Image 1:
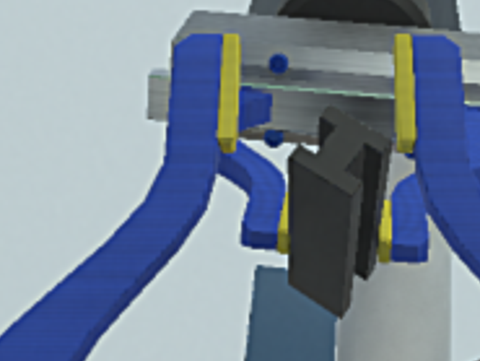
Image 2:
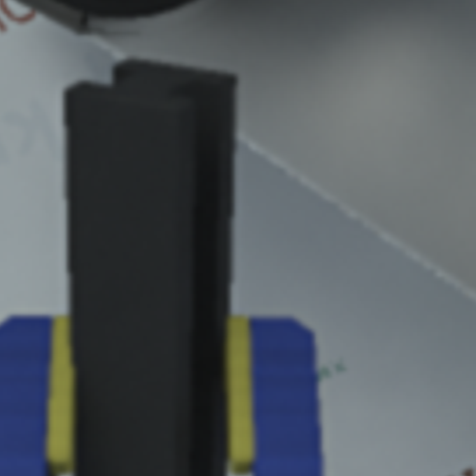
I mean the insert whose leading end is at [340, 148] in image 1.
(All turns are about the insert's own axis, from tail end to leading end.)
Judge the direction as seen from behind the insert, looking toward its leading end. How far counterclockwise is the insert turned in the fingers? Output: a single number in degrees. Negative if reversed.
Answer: 29

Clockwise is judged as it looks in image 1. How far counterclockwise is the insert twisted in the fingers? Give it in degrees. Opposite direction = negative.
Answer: -29

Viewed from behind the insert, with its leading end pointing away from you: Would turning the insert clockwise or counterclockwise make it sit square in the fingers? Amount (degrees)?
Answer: Clockwise, 29°
